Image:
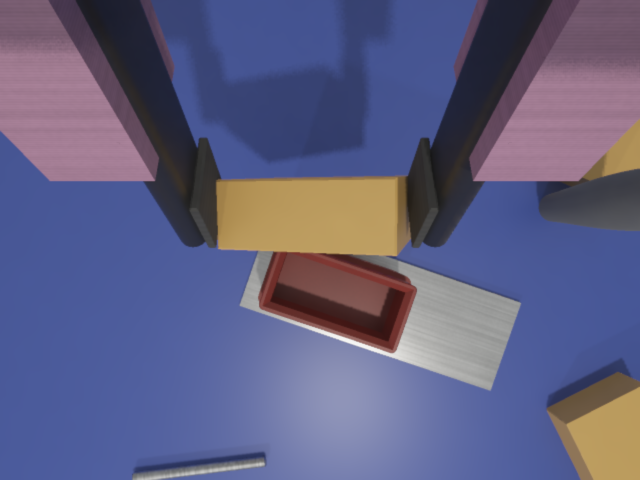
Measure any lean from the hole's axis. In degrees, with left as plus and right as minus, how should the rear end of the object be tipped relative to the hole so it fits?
-19°
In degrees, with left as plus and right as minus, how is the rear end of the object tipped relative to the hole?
+19°
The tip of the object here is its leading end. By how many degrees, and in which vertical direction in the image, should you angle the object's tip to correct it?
7° down
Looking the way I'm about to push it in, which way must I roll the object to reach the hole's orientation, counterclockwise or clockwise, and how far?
Clockwise, 19°.
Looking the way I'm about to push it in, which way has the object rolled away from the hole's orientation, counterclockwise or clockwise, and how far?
Counterclockwise, 19°.
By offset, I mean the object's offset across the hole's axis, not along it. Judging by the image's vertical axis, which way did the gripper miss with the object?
Up
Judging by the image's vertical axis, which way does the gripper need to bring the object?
Down
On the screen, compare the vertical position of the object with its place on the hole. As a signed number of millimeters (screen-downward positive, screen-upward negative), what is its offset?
-32 mm
